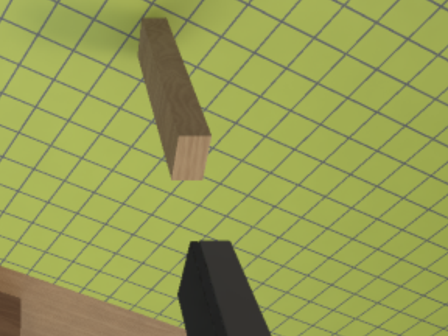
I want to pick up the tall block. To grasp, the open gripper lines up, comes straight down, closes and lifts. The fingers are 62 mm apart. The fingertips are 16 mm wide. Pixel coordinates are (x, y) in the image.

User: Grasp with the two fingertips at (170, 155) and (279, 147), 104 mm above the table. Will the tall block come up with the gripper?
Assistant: No
